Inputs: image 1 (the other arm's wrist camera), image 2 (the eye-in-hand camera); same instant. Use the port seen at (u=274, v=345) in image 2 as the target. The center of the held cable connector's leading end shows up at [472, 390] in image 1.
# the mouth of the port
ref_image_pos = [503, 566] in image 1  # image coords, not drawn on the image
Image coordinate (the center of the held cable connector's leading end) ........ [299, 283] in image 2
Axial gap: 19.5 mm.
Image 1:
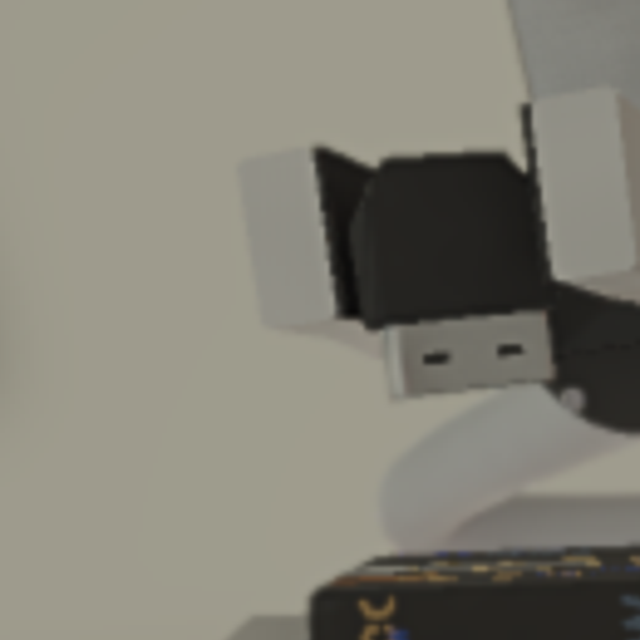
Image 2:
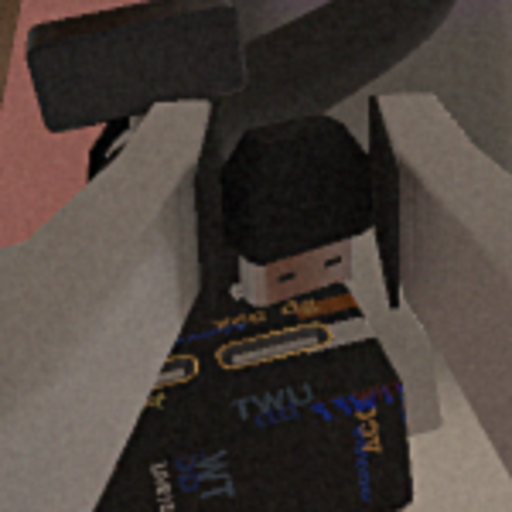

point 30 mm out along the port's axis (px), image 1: [489, 285]
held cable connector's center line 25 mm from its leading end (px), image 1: [441, 173]
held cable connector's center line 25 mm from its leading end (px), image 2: [295, 137]
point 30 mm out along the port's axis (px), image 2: [252, 195]
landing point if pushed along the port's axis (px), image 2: [313, 385]
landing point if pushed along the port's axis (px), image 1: [480, 555]
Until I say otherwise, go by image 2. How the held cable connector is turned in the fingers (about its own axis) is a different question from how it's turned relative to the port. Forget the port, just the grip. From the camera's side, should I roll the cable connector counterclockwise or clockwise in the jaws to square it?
clockwise
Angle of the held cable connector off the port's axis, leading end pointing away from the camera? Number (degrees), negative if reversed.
-0.6
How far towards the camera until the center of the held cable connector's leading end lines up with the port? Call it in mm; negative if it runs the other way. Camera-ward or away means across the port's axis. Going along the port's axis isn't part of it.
-13.2
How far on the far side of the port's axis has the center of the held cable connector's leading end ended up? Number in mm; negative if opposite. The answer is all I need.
-13.2
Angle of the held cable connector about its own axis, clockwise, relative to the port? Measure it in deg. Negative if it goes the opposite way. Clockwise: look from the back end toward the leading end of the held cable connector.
-18.0
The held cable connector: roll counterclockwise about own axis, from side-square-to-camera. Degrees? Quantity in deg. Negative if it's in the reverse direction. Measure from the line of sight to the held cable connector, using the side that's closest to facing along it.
30.5
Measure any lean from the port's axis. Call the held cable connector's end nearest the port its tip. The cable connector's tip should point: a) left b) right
b
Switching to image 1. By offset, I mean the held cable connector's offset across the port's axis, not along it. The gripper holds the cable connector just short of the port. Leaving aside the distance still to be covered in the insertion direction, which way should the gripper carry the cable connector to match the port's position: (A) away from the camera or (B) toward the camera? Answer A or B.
B
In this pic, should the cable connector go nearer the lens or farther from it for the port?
Nearer
